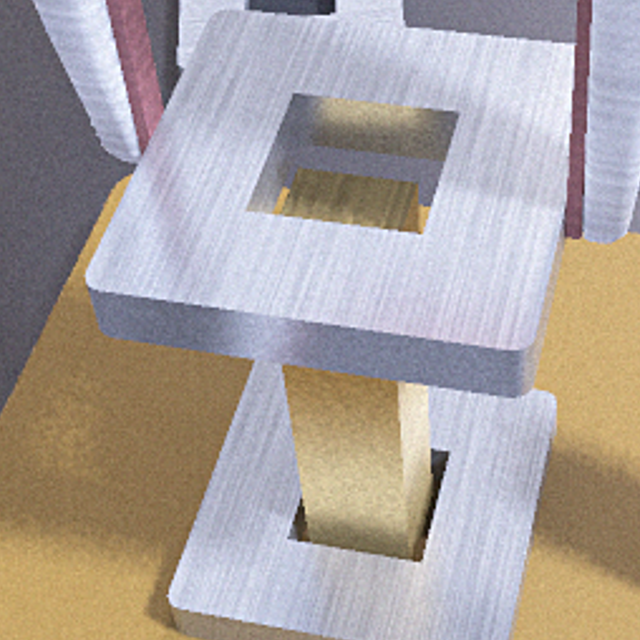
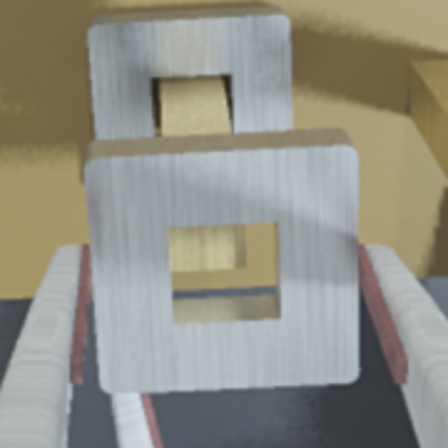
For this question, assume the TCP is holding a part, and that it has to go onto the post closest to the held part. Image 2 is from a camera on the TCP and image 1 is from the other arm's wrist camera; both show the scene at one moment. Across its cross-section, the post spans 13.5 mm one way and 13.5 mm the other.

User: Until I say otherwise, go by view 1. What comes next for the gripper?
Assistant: Shift the part 1.9 mm left and 2.1 mm to the far side. Then slide it straight on.

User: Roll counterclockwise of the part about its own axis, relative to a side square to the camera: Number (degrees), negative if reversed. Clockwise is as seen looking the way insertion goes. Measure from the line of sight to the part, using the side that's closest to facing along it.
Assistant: -18
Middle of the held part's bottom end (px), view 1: (359, 211)
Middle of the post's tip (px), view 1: (342, 218)
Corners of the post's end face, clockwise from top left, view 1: (298, 167), (417, 182), (389, 272), (263, 255)
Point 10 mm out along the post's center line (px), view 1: (335, 148)
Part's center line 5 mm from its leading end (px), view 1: (356, 176)
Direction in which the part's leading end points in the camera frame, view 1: [0.06, 0.65, 0.76]
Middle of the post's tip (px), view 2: (206, 234)
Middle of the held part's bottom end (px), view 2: (222, 250)
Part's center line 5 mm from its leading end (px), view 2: (224, 266)
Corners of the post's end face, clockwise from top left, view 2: (164, 201), (244, 197), (246, 267), (168, 271)
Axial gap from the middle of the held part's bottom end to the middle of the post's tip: 2.9 mm
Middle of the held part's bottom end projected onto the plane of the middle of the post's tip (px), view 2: (220, 241)
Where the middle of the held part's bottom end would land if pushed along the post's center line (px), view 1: (361, 230)
